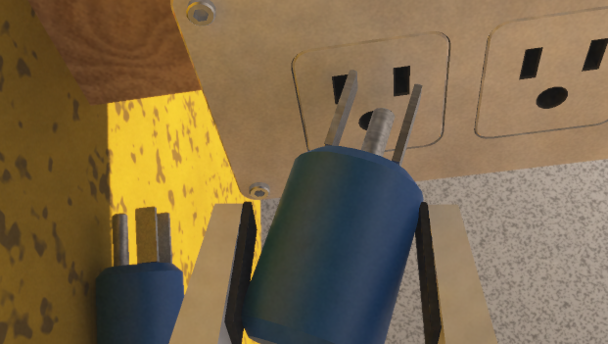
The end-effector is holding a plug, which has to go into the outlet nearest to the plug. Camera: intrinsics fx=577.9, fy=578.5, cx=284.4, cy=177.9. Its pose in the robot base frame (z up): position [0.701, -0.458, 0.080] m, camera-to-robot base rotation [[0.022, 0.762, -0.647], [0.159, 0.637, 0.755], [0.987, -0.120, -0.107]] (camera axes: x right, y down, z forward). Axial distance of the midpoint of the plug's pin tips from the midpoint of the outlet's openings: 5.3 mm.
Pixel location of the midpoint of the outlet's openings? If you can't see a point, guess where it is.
(372, 102)

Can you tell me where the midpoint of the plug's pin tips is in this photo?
(385, 98)

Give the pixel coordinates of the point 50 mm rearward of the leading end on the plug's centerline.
(308, 337)

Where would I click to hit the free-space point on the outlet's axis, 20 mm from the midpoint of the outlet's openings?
(384, 174)

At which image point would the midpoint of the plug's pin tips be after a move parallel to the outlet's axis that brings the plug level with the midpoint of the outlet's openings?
(381, 80)

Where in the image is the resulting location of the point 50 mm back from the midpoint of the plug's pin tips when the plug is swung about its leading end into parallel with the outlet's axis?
(430, 331)

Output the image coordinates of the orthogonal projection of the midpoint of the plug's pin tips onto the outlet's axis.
(375, 120)

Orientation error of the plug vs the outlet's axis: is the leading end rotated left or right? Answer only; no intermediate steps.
Right

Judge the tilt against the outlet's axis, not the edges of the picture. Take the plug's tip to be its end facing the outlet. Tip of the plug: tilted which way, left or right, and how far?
24° to the right

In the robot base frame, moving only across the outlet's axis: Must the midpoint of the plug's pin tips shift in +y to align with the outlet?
Yes

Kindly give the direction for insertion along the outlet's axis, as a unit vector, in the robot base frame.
[-1.00, -0.04, 0.00]

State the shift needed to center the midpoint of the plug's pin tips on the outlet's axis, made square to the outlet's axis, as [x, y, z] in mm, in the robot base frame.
[-0.3, 6.2, -2.2]

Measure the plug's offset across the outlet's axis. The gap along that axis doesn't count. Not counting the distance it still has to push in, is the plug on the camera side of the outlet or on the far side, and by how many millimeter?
On the camera side, 6.0 mm.

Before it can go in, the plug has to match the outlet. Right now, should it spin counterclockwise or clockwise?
counterclockwise

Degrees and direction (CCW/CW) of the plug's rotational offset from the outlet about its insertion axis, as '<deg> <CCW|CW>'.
3 CW

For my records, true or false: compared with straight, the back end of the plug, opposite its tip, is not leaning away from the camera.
False

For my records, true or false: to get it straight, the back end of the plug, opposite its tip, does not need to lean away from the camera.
True

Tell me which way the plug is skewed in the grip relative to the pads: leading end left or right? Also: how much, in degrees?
Right, 17 degrees
